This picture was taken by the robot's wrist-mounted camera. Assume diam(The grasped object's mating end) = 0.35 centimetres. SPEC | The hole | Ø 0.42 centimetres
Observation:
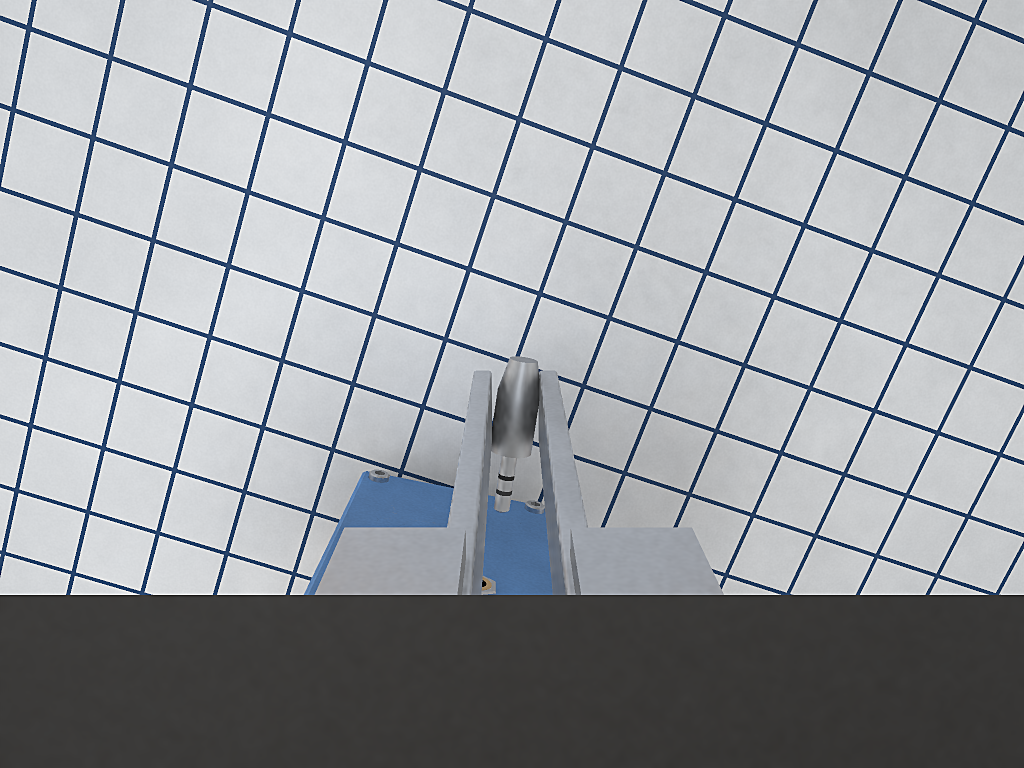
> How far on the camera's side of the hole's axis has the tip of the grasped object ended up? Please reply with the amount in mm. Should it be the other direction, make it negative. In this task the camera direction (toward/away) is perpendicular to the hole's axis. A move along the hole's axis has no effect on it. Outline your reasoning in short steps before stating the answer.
Tip at (501, 510), hole at (477, 582)
Gap along the axis ≈ 19.4 mm
Pushed straight in, it lands at (482, 589)
Its miss has a component of 5.3 px toward the camera
Scale that way ≈ 2.1 px/mm
Offset = 5.3 / 2.1 = 2.5 mm
Final answer: 2.5
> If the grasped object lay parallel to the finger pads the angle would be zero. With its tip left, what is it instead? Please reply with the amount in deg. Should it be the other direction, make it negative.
8
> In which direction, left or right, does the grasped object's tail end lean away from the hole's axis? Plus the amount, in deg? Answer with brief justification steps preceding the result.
Tip at (501, 510)
30 mm back along its center line: (520, 379)
If it were straight, that would be at (531, 381)
The difference has a component of 10.6 px left
At about 4.73 px/mm, that's 10.6 / 4.73 = 2.2 mm
Its tail end leans asin(2.2 / 30) = 4° that way, so its tip points right
Final answer: Left, 4°
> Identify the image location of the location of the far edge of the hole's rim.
(478, 578)
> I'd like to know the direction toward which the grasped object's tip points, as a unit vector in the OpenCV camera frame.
[-0.14, 0.96, 0.23]
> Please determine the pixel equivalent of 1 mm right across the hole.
4.4
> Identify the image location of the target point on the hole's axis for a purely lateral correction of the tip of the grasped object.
(495, 505)
